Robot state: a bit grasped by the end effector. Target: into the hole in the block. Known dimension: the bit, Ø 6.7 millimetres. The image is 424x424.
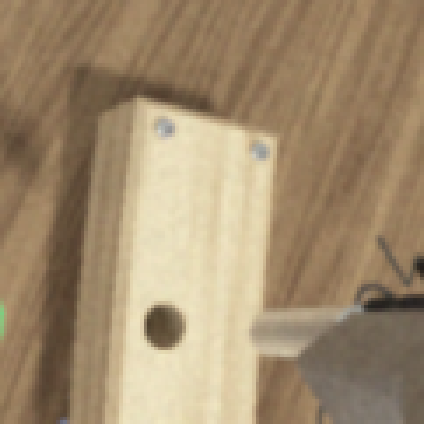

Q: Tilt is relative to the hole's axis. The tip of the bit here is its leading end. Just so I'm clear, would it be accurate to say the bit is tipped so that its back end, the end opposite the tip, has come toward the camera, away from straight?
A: Yes
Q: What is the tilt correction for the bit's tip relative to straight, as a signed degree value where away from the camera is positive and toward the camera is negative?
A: -13.2°
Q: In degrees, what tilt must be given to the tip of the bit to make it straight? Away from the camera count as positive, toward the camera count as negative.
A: -13.2°
